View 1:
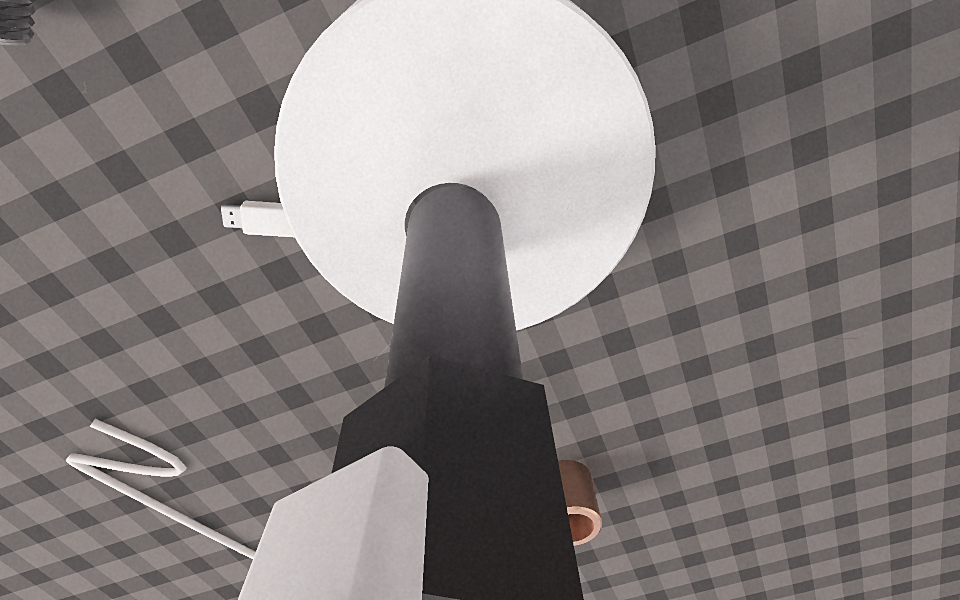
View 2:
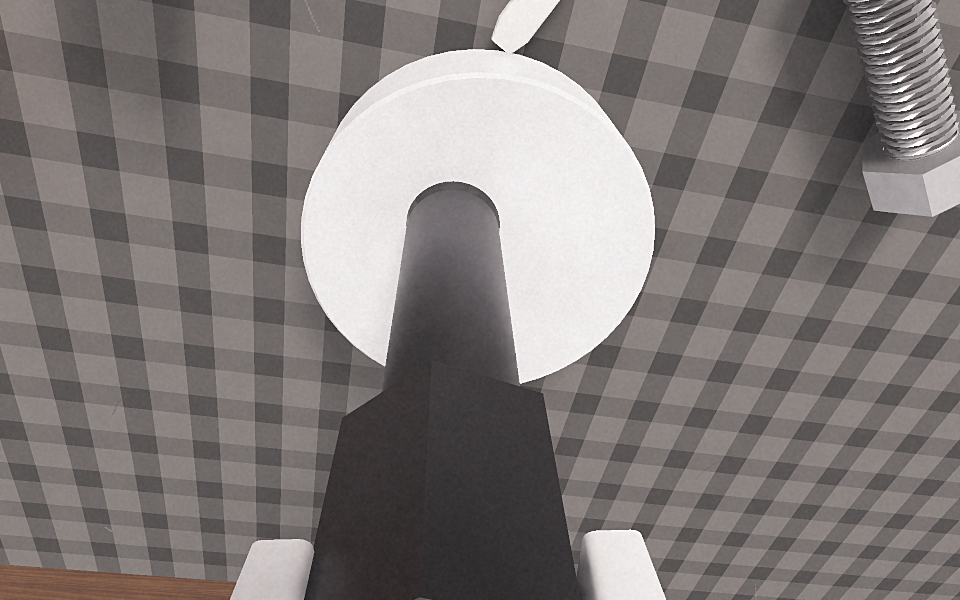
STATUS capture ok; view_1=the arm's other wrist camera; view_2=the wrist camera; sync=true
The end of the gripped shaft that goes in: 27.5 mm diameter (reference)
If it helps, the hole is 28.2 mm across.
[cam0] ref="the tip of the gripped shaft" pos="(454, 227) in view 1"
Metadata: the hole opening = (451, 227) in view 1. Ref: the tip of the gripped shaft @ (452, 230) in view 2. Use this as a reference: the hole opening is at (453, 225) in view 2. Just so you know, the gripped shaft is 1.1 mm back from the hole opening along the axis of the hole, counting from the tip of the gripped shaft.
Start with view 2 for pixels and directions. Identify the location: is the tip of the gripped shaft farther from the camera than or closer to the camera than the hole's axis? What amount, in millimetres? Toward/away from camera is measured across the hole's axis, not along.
1.1 mm farther
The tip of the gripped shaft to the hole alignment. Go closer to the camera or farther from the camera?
Closer
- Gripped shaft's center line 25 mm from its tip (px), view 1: (454, 268)
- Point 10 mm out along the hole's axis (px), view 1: (451, 242)
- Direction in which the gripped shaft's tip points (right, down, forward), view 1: [-0.04, -0.55, 0.83]
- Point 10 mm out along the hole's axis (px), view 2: (453, 241)
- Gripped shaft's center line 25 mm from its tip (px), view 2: (452, 272)
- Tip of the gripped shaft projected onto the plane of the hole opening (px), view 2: (452, 229)
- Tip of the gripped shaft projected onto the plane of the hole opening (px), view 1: (454, 225)
